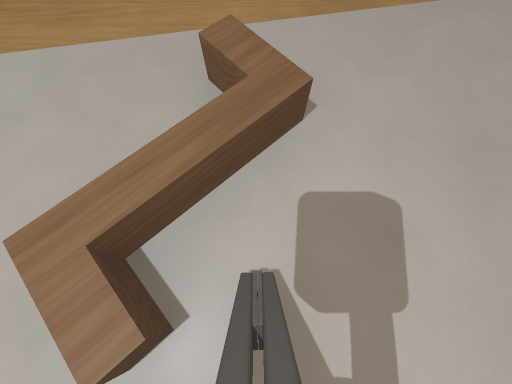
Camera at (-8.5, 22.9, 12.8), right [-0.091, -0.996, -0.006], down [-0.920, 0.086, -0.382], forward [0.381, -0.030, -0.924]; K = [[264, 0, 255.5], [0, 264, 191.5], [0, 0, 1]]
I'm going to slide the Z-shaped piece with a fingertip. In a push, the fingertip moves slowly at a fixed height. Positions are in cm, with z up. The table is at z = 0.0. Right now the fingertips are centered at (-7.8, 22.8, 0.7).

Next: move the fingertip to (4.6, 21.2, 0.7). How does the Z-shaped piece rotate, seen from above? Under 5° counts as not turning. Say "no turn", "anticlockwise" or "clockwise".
anticlockwise
